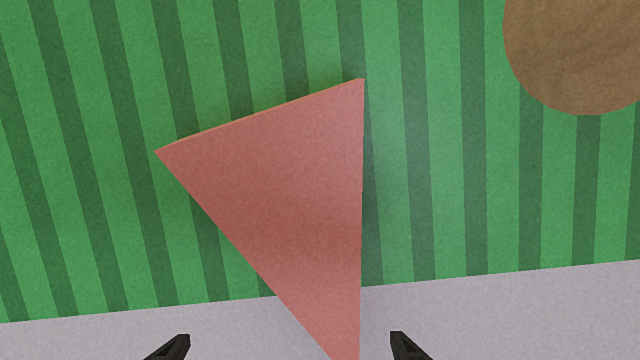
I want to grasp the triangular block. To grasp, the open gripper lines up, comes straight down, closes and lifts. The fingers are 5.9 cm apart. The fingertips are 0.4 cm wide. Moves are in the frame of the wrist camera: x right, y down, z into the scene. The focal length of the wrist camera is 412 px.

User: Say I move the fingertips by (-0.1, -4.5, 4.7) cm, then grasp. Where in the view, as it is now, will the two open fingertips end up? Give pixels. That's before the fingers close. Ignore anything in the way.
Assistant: (223, 186) and (367, 184)

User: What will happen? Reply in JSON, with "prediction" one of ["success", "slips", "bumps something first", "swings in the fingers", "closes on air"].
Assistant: {"prediction": "bumps something first"}

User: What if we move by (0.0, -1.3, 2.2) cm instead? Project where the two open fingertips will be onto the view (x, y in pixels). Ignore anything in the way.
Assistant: (210, 279) and (379, 276)

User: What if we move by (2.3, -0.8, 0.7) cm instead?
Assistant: (269, 305) and (459, 303)

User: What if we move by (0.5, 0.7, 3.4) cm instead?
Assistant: (232, 322) and (388, 320)

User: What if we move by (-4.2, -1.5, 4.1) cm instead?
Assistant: (115, 262) and (264, 260)

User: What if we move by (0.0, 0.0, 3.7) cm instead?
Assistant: (220, 302) and (373, 299)

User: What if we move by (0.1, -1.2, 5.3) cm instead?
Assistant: (231, 262) and (370, 260)
